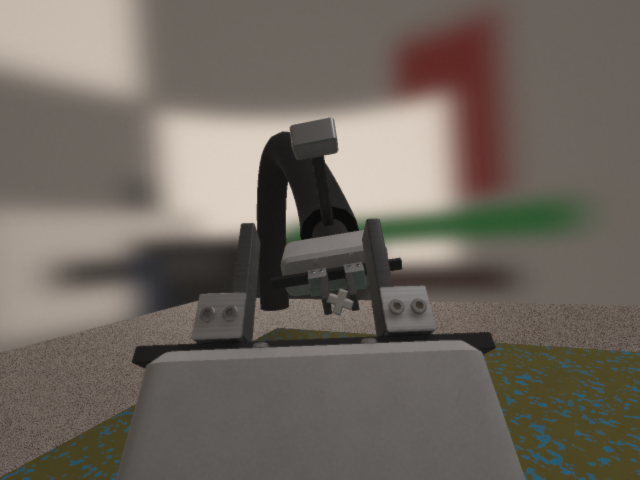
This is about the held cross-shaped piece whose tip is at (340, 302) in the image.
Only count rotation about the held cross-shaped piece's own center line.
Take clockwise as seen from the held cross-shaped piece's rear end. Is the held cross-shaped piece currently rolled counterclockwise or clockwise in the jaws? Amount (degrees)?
27° counterclockwise
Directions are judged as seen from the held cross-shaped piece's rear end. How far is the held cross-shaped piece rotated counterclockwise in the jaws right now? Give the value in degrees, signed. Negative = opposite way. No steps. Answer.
27
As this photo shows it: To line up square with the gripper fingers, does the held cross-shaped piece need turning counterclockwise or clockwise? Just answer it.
Counterclockwise
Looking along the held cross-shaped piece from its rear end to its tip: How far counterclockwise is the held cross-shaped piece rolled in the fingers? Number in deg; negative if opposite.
27
